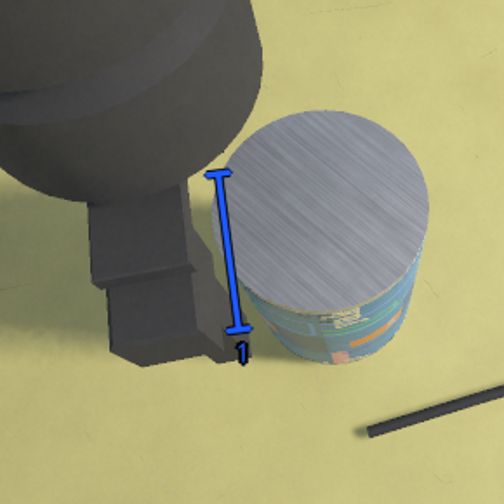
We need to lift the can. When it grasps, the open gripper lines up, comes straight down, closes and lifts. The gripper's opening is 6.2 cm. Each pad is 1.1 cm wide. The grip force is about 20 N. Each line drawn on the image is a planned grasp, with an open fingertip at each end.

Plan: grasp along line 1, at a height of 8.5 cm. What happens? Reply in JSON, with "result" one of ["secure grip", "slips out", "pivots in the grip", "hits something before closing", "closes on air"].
{"result": "slips out"}
